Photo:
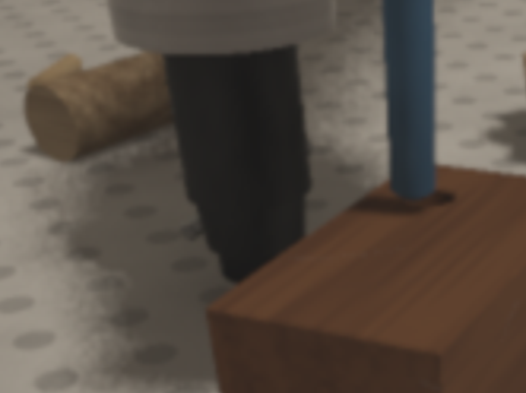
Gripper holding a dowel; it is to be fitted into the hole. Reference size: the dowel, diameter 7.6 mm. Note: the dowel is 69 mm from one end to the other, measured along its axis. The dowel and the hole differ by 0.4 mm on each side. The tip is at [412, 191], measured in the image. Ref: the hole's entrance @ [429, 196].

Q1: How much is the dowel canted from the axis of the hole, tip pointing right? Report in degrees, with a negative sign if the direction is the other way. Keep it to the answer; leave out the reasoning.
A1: -2
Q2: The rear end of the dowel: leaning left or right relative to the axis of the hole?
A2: Right
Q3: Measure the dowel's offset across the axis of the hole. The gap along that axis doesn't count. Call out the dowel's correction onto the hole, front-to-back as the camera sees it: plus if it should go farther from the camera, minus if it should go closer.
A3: +5.3 mm
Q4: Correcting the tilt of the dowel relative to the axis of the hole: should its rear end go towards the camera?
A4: No
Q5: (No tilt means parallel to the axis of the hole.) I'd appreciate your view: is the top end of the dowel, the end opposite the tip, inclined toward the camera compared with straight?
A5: Yes
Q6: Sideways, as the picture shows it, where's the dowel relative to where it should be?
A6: Too far left
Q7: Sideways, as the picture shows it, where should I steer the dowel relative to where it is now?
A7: Further right
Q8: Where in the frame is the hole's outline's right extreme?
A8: [454, 195]
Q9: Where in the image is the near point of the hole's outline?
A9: [430, 205]
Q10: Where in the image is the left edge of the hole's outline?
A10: [404, 197]
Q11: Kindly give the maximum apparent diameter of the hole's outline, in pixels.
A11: 50
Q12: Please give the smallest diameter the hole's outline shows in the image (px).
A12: 18
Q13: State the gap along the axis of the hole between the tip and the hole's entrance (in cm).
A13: 0.29
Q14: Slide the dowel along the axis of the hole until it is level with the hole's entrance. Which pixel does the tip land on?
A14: [413, 209]
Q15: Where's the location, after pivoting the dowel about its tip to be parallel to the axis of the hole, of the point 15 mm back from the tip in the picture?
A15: [407, 98]
